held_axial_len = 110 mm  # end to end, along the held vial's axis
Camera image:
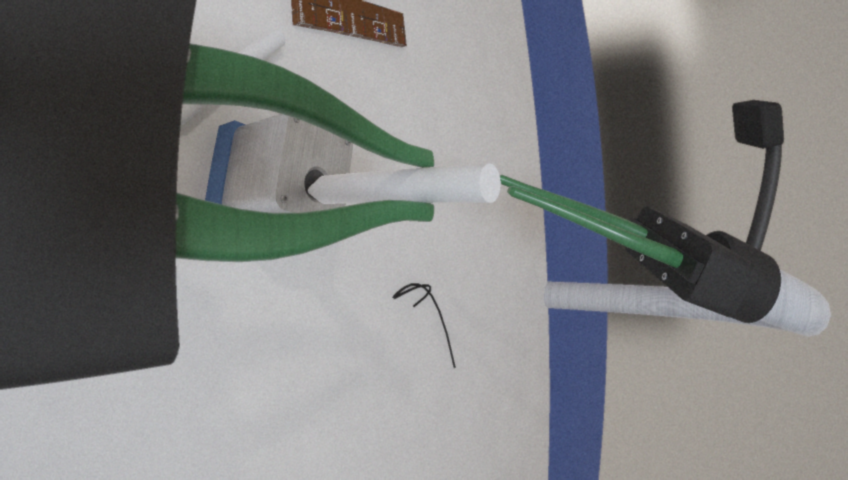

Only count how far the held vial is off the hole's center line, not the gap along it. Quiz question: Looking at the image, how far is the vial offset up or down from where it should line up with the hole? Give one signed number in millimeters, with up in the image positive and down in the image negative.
-2.8 mm

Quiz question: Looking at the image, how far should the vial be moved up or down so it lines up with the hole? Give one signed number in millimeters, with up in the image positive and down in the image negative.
+2.8 mm

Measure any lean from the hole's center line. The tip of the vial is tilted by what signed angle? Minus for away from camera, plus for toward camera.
-7°

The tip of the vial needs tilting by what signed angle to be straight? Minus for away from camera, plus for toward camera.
+7°

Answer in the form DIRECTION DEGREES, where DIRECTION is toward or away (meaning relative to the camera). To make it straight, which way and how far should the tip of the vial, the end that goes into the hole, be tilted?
toward 7

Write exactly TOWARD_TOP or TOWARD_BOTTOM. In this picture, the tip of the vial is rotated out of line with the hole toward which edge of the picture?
TOWARD_TOP

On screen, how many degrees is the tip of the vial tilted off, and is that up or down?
2°, up

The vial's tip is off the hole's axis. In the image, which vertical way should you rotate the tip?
Down

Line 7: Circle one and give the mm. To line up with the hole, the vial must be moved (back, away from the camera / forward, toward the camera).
Back, away from the camera, 5.7 mm

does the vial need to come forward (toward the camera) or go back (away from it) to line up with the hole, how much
back, 5.7 mm

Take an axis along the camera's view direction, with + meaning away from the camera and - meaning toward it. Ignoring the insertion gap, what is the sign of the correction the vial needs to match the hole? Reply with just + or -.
+
